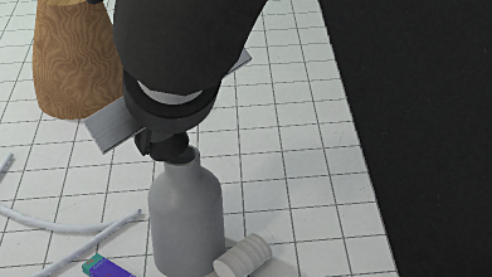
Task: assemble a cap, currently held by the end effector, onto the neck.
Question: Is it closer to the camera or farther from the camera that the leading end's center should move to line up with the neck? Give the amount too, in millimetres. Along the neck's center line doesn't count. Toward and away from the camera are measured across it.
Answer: 0 mm
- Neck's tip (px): (181,154)
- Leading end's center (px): (169,145)
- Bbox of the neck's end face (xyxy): [163, 144, 199, 166]
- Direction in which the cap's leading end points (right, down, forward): [0.23, 0.83, 0.51]
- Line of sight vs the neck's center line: 53°
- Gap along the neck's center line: 10 mm
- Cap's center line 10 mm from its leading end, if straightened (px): (167,134)
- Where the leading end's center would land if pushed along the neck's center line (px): (170,156)
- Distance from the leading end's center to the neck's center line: 8 mm
